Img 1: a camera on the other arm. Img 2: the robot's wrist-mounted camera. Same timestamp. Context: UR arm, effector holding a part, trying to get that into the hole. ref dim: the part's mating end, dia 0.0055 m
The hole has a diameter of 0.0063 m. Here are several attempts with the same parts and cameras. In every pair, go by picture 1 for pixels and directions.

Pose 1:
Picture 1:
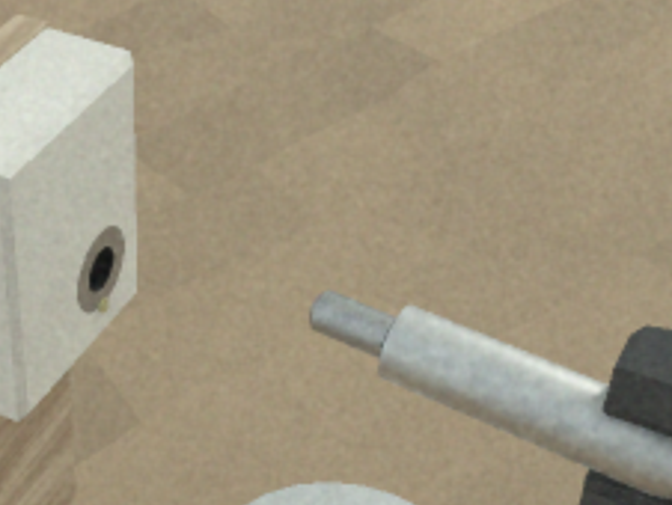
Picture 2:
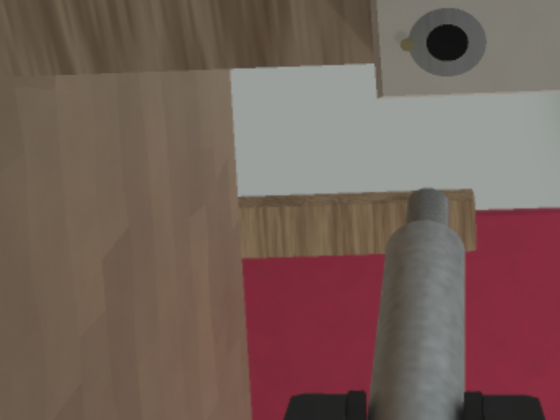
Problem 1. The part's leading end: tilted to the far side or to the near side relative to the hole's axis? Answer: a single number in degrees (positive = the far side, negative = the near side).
+1
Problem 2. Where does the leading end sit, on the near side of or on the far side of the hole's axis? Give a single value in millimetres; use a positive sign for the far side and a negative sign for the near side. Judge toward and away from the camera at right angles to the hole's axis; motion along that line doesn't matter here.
+9.6
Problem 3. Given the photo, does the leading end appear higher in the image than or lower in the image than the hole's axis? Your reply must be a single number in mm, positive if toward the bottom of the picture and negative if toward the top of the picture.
-4.3
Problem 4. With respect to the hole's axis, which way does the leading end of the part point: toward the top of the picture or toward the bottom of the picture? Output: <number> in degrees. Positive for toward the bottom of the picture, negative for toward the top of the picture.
-4

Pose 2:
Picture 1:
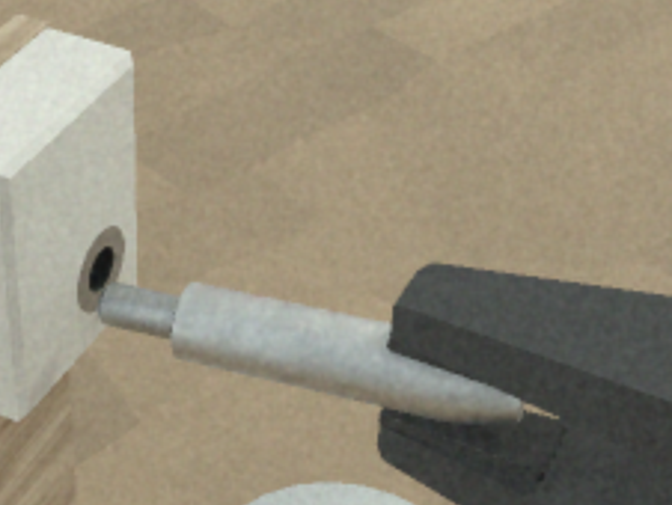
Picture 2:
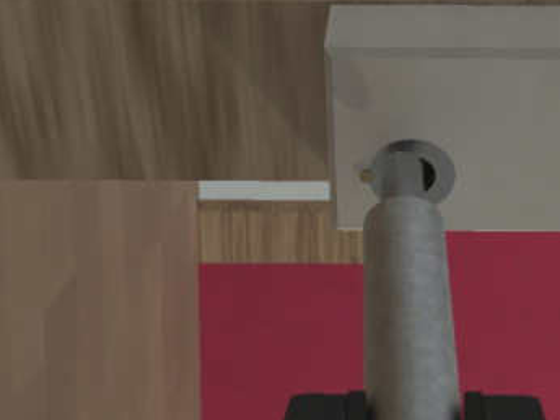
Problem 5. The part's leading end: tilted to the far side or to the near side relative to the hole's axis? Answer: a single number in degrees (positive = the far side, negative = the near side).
-3
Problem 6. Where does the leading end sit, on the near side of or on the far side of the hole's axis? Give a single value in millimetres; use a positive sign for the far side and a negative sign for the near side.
-1.8
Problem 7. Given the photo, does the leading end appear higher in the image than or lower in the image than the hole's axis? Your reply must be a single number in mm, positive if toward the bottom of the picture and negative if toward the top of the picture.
+3.7
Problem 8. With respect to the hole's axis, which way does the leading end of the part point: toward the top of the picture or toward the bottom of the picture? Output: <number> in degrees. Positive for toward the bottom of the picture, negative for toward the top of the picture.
+7

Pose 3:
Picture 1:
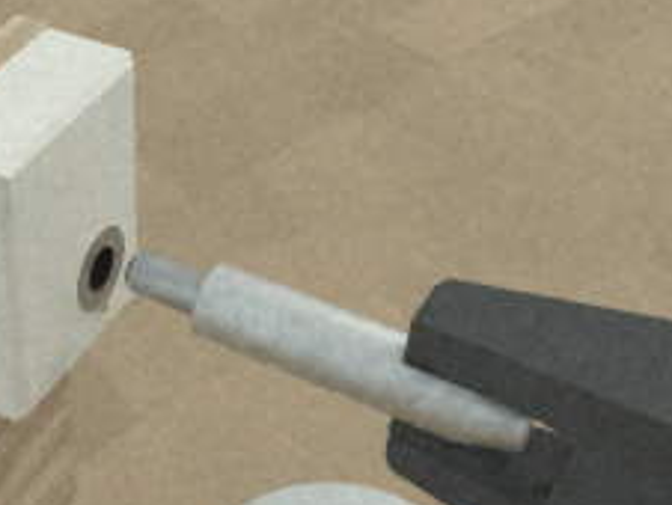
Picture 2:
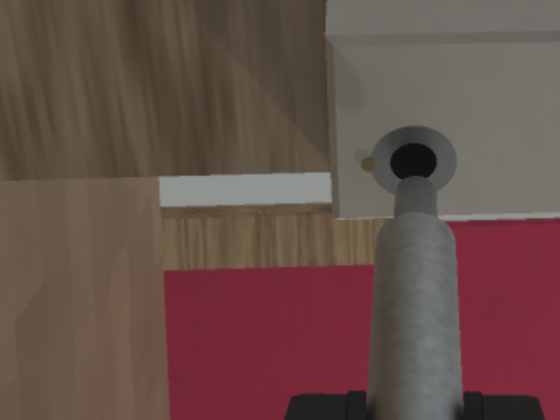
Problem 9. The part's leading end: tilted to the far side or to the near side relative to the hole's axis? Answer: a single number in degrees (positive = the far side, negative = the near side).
-2
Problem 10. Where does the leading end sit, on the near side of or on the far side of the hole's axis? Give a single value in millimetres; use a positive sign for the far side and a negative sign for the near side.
+1.2
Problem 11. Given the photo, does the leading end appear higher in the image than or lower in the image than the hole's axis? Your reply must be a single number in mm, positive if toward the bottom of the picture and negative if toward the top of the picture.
-1.4
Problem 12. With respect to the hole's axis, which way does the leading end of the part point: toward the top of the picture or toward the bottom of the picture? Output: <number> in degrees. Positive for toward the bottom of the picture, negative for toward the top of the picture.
-2

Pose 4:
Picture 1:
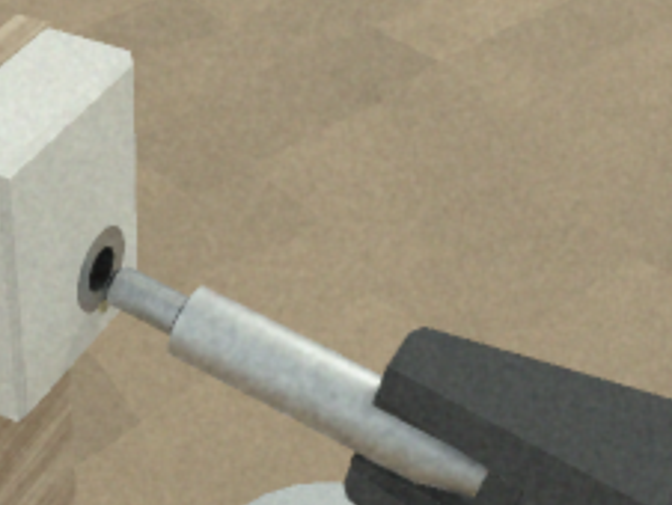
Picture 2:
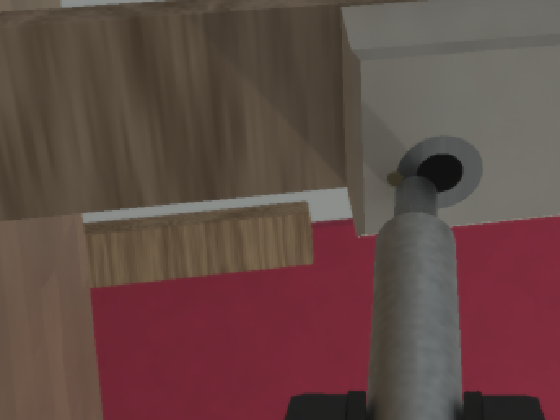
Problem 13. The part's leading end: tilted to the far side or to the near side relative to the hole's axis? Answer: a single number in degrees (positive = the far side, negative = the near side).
-7
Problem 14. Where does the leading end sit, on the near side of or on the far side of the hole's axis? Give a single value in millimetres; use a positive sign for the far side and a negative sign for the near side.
+3.6
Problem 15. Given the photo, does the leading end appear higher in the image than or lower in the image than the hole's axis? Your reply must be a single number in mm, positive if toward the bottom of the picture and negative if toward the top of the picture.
+1.0
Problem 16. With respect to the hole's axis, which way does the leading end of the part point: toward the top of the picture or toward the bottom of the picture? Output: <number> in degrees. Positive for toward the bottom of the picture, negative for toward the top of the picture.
-7

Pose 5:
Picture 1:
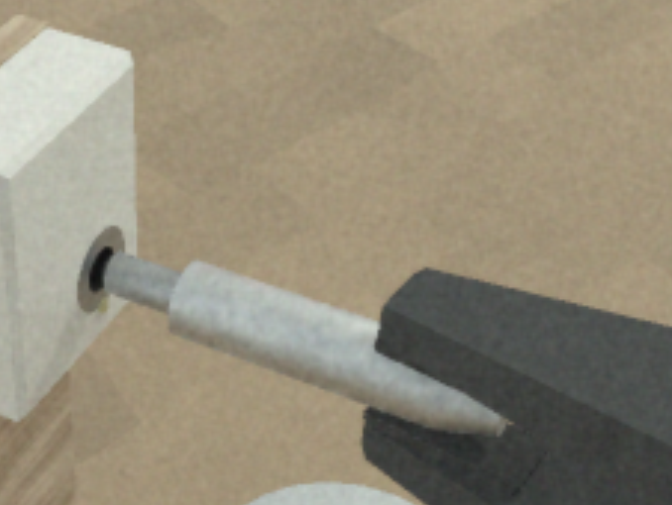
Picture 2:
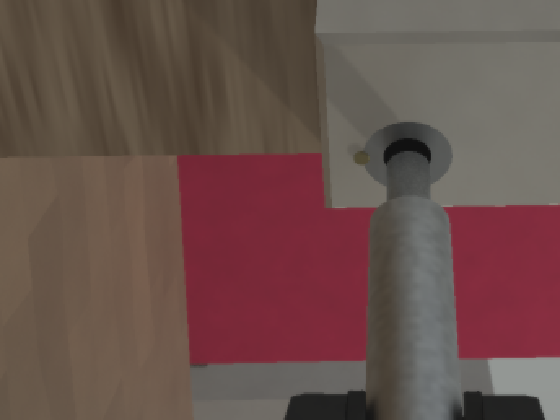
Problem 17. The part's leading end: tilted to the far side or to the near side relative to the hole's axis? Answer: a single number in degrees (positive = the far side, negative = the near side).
-1
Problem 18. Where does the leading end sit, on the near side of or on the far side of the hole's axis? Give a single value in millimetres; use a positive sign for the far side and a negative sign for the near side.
+0.1
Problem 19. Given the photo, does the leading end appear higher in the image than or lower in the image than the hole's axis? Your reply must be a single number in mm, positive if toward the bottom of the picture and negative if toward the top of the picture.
-0.2
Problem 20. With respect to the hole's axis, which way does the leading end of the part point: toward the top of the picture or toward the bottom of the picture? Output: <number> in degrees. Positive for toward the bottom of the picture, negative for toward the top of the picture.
0
